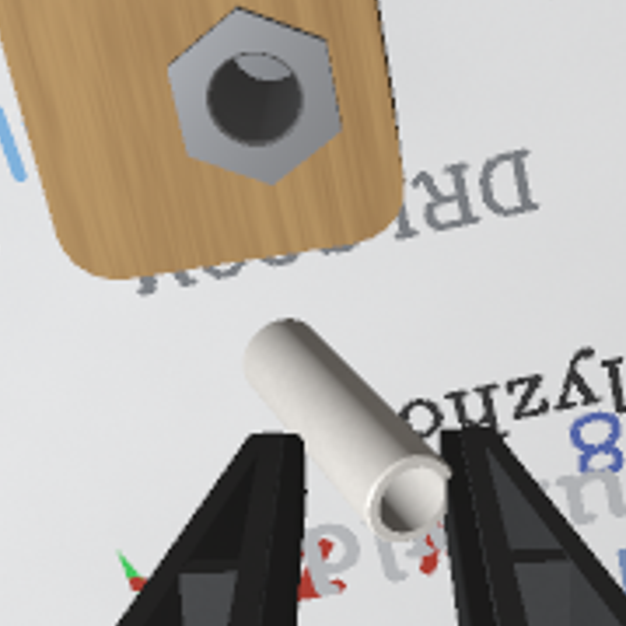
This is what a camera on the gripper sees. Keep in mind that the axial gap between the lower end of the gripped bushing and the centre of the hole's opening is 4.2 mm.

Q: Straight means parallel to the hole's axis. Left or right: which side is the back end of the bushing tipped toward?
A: Right

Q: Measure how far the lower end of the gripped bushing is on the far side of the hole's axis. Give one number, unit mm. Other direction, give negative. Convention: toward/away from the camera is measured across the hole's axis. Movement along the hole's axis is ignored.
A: 28.1

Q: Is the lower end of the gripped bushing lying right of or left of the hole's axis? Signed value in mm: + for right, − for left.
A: 7.1

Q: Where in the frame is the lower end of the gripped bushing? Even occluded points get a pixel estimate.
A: (281, 357)

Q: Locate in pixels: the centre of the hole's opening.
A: (255, 99)

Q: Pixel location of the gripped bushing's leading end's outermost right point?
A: (319, 355)

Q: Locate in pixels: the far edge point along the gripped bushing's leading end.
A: (277, 394)

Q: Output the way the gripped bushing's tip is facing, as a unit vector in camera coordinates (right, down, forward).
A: [-0.44, -0.38, 0.81]

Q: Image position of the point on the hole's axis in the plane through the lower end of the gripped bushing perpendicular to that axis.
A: (252, 111)

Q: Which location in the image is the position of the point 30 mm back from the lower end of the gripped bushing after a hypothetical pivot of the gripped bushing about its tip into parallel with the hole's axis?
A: (266, 507)

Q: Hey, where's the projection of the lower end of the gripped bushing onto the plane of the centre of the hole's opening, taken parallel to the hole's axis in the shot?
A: (283, 340)
